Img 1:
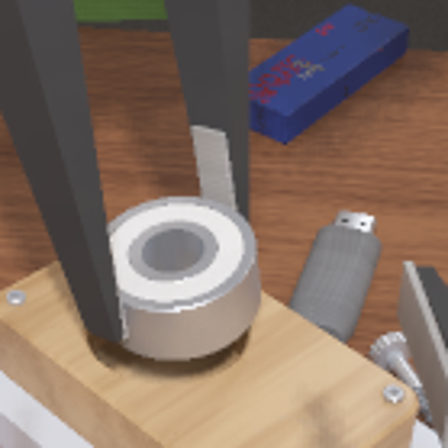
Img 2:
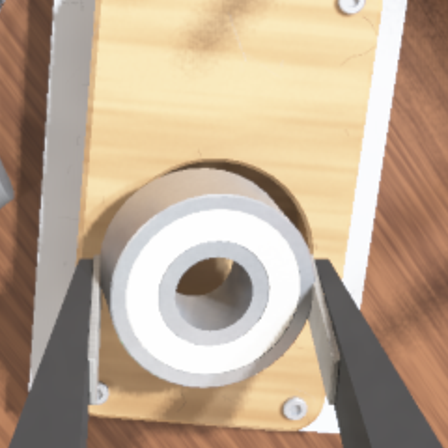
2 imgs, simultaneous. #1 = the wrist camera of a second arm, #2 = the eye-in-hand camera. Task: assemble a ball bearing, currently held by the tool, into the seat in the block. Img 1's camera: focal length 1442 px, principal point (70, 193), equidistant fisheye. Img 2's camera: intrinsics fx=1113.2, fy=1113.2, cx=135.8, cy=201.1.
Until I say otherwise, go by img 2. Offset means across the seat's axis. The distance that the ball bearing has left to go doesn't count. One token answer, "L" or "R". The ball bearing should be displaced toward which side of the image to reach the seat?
R

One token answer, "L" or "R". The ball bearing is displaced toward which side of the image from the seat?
L

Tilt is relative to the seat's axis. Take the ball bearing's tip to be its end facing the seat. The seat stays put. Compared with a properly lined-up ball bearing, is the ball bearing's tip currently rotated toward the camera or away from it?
The tip is rotated 3.7° toward the camera.

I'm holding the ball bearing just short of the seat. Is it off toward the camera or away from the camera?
It's off toward the camera.

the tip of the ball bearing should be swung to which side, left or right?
right

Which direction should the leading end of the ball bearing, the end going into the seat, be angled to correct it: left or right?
right

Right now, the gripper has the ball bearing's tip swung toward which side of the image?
Left
